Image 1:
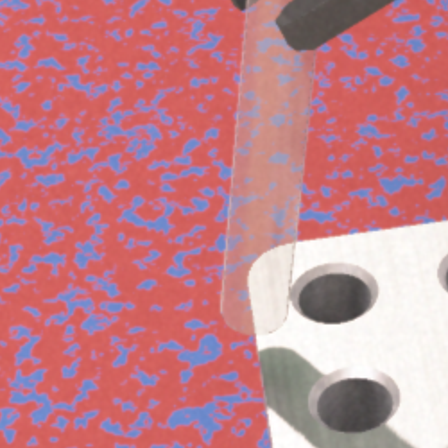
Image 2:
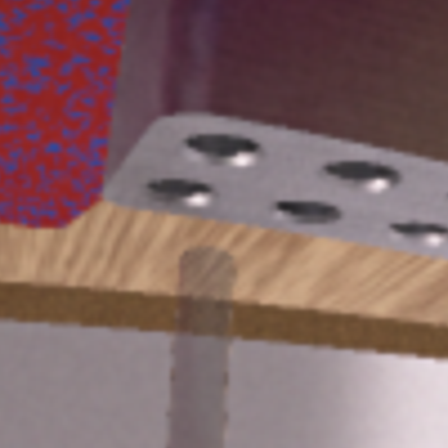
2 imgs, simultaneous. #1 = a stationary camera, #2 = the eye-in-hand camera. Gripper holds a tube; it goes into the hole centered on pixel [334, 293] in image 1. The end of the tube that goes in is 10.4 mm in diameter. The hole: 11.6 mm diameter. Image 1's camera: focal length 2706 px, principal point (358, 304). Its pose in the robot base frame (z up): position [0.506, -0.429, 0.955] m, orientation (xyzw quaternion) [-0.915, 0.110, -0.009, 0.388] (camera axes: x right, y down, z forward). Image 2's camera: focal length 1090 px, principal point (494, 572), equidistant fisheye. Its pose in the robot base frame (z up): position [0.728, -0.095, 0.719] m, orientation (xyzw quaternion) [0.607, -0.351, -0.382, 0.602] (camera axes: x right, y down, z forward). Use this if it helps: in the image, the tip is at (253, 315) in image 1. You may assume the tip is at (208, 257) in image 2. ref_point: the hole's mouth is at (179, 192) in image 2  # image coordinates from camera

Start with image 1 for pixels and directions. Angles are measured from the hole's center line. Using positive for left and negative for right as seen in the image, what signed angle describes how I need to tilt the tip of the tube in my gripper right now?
-10°
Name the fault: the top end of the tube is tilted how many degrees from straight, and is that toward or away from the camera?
3 degrees away from the camera
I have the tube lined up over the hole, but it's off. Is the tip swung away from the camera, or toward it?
Toward the camera.
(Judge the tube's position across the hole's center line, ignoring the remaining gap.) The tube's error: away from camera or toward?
Toward the camera.
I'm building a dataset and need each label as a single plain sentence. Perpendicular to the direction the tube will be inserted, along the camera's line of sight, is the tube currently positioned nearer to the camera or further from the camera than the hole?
It is positioned nearer to the camera.
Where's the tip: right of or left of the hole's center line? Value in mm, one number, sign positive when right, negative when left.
-13
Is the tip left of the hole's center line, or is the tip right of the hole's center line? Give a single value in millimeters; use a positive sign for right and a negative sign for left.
-13
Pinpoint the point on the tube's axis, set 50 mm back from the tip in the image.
(279, 47)
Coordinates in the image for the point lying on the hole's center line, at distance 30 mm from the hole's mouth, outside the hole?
(319, 149)
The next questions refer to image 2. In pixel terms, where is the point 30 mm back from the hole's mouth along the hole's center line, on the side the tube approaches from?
(164, 361)
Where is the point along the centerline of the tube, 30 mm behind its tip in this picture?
(197, 410)
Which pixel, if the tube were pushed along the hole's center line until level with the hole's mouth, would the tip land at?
(211, 220)
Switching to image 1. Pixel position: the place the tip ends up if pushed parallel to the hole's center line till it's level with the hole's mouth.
(258, 349)
